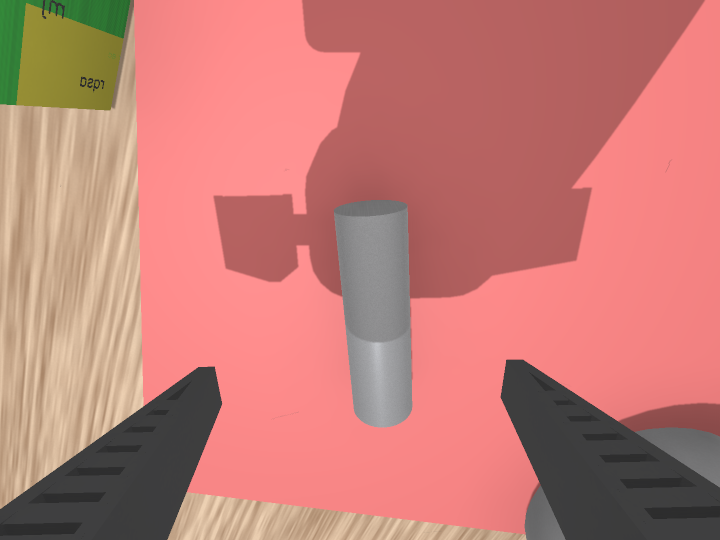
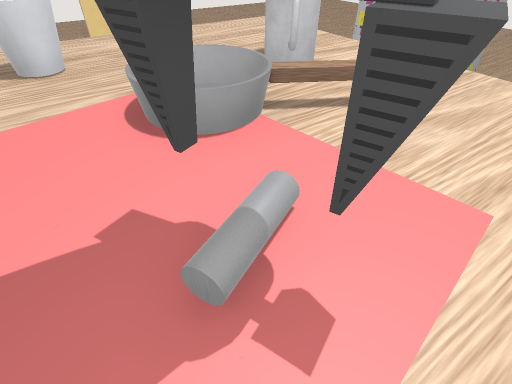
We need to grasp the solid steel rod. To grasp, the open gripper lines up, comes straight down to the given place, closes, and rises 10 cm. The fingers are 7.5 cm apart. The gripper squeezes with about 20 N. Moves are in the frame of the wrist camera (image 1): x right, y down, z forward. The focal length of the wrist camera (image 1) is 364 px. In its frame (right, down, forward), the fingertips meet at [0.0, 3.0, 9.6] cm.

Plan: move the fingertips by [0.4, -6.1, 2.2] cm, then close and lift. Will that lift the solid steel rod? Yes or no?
No
